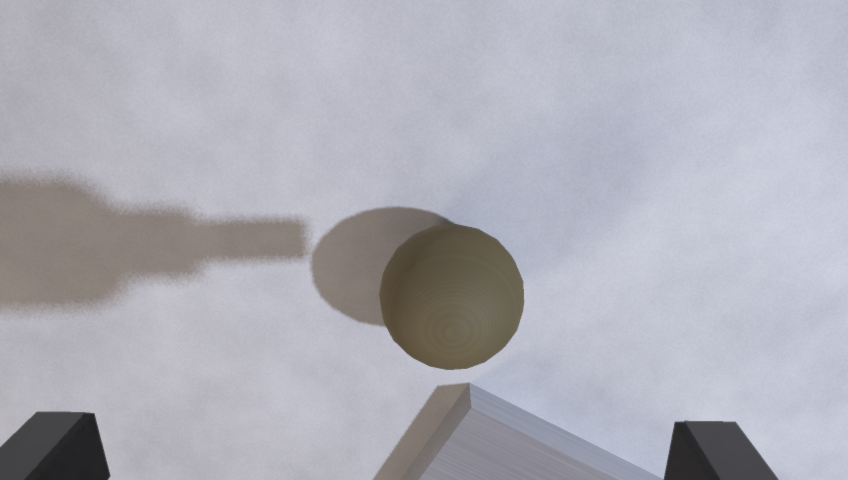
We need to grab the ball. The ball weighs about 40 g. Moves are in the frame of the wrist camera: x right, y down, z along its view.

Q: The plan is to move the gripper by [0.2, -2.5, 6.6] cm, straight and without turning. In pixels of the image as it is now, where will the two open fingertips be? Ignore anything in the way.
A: [231, 283] and [579, 286]

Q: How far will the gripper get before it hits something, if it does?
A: All the way

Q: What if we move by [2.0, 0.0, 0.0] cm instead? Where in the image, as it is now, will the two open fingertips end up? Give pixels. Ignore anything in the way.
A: [212, 444] and [779, 453]

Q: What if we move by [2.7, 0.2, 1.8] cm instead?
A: [272, 424] and [756, 431]

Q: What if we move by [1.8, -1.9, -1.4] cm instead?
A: [165, 360] and [814, 368]

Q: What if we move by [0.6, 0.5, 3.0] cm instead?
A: [199, 419] and [639, 425]

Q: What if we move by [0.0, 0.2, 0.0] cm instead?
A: [104, 454] and [667, 463]

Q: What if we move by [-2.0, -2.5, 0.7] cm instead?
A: [26, 306] and [552, 311]
